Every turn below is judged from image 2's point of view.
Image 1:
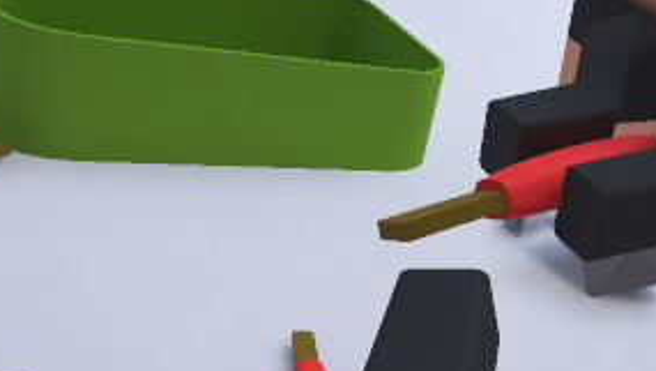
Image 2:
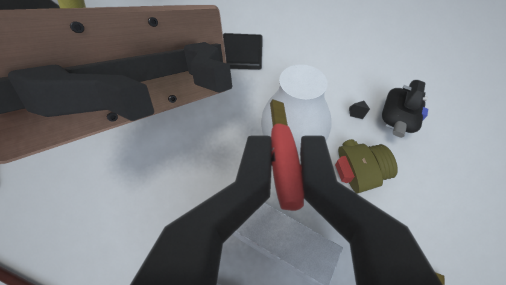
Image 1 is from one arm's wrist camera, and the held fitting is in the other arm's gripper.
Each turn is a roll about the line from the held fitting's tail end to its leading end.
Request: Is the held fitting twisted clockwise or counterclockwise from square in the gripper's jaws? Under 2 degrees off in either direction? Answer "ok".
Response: Clockwise

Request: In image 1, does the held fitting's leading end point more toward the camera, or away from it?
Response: Toward

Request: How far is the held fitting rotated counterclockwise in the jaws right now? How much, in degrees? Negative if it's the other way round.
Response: -29
